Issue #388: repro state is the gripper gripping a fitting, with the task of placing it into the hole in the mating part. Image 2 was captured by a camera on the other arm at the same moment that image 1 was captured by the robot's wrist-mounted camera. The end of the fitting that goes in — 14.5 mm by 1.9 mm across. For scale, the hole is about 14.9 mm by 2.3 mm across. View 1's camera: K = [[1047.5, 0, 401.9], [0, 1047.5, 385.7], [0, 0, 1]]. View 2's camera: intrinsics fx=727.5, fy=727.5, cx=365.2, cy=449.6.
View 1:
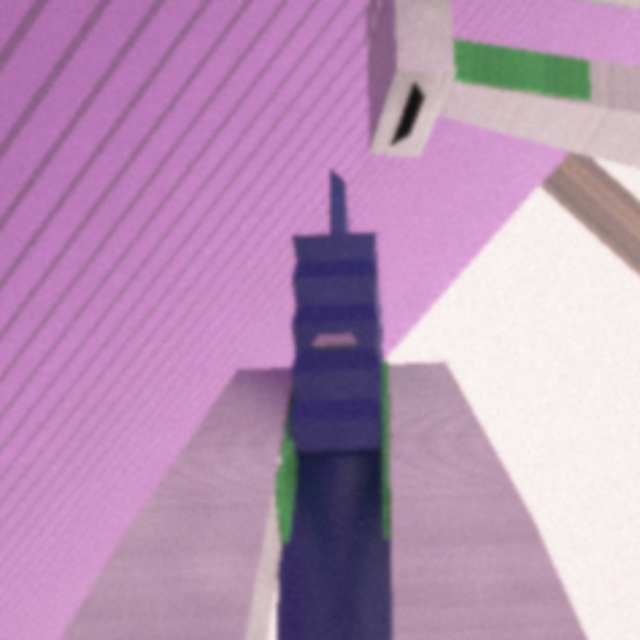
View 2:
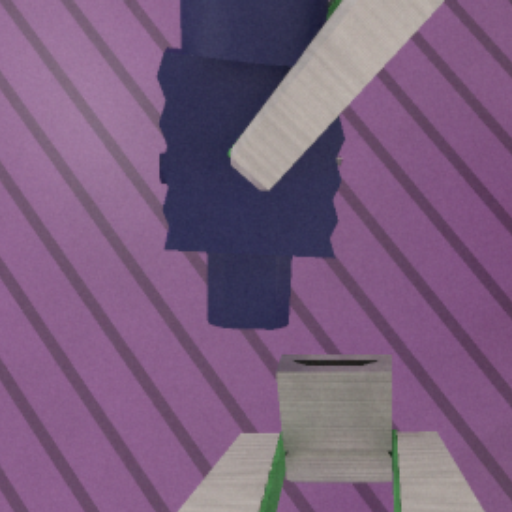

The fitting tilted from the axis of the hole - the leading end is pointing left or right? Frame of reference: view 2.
left
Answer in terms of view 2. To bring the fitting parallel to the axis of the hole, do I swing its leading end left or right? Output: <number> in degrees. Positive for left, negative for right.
-7.1
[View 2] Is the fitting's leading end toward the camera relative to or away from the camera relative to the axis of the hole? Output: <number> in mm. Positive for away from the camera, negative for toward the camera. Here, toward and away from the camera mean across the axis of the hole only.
9.1
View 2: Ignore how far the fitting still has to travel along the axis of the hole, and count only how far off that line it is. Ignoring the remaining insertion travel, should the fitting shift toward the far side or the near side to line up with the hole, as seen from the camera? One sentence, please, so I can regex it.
It should shift toward the near side.
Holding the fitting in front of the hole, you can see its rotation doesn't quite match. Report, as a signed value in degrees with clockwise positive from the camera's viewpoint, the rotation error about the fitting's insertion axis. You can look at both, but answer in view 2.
-12.2 degrees
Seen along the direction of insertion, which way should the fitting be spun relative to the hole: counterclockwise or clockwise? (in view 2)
It should be spun clockwise.
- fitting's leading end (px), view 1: (340, 198)
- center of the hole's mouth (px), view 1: (409, 116)
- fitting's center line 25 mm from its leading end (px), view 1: (342, 358)
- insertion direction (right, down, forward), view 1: [-0.03, -0.95, 0.31]
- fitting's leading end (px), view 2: (248, 327)
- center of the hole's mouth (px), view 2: (335, 363)
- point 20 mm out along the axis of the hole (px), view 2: (329, 249)
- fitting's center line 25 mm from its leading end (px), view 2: (251, 182)
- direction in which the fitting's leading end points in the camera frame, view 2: [-0.10, 0.85, 0.52]
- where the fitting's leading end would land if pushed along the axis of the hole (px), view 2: (251, 347)
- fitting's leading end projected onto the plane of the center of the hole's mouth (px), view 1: (340, 173)
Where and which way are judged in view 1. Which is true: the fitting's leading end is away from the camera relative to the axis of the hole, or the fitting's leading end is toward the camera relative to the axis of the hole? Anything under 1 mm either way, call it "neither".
away
